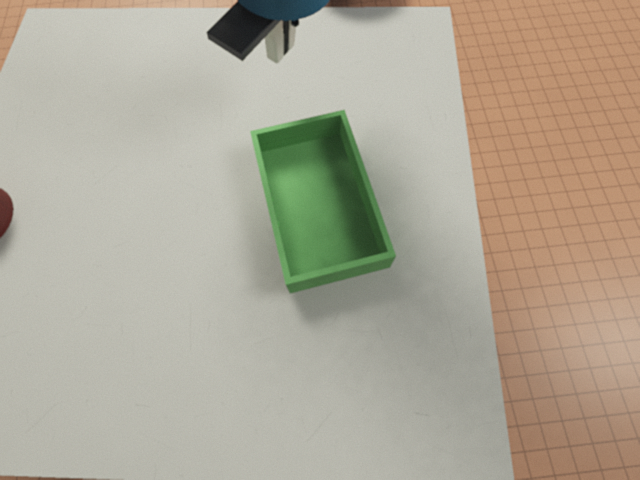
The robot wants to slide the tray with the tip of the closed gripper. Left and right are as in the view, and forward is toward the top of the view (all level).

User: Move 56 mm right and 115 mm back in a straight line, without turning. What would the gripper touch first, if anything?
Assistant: Nothing
